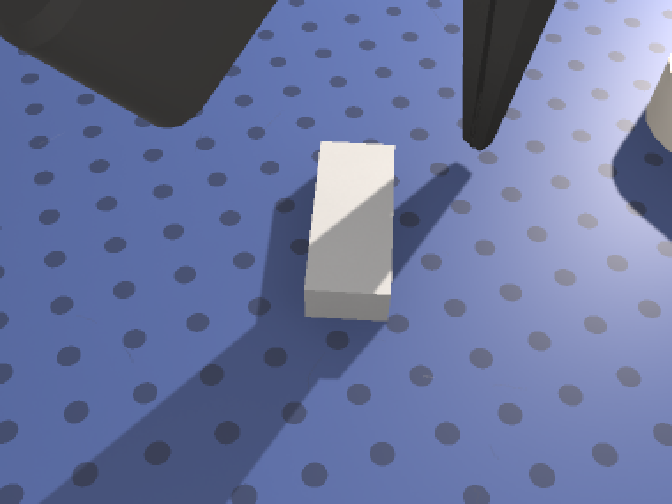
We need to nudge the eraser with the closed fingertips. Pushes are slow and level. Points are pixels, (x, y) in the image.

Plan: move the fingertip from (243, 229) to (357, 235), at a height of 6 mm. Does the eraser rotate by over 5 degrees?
Yes.
